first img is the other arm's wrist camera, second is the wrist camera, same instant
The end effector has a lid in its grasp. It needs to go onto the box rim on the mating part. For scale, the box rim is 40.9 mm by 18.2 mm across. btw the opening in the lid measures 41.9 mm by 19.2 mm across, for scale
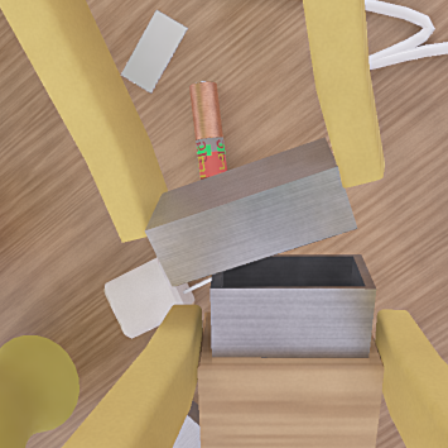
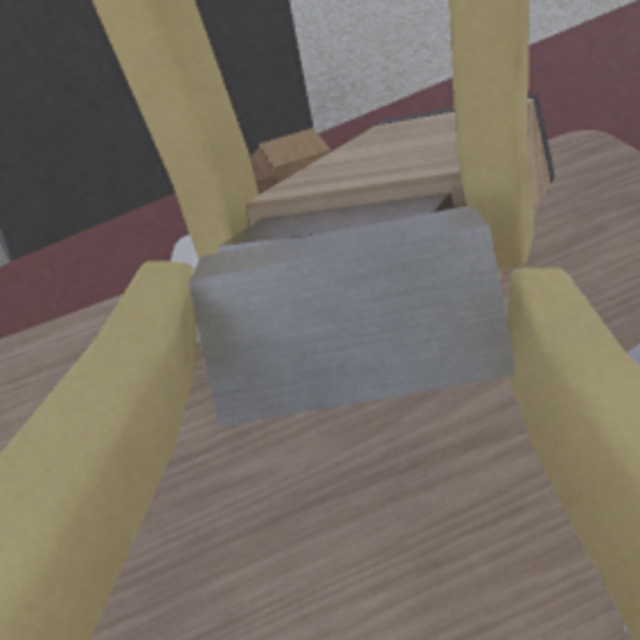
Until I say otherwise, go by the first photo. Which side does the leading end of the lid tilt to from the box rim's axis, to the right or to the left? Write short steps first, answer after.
Leading end at [262, 237]
10 mm back along its center line: [248, 202]
If it were straight, that would be at [262, 200]
The difference has a component of 14.0 px to the left
At about 4.03 px/mm, that's 14.0 / 4.03 = 3.5 mm
Its back end leans asin(3.5 / 10) = 20° that way, so its leading end points to the right
Final answer: right

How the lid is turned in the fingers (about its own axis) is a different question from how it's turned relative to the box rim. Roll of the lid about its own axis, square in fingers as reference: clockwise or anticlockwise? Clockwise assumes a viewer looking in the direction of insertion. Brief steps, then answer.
Across its leading end, its midline runs from [179, 263] to [349, 208]
Square in the fingers, that would run from [183, 254] to [350, 217]
So it's rolled about 12° anticlockwise
Final answer: anticlockwise

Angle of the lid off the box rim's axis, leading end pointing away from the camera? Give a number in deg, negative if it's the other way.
2

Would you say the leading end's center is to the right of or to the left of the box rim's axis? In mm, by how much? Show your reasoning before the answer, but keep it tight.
Leading end at [262, 237], box rim at [290, 270]
Gap along the axis ≈ 9.5 mm
Pushed straight on, it lands at [261, 270]
Its miss has a component of 28.8 px to the left
Scale that way ≈ 3.82 px/mm
Offset = 28.8 / 3.82 = 7.5 mm
Final answer: 7.5 mm left

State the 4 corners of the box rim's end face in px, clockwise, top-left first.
[214, 254], [361, 254], [376, 288], [210, 288]

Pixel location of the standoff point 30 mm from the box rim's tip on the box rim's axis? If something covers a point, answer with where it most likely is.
[294, 160]

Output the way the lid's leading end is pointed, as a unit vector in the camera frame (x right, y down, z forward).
[0.34, 0.87, 0.36]

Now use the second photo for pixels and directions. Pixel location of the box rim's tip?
[327, 282]

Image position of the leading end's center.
[349, 297]

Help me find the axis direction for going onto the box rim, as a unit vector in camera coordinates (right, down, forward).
[0.38, -0.15, 0.91]

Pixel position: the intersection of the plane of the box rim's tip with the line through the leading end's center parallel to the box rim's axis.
[366, 279]
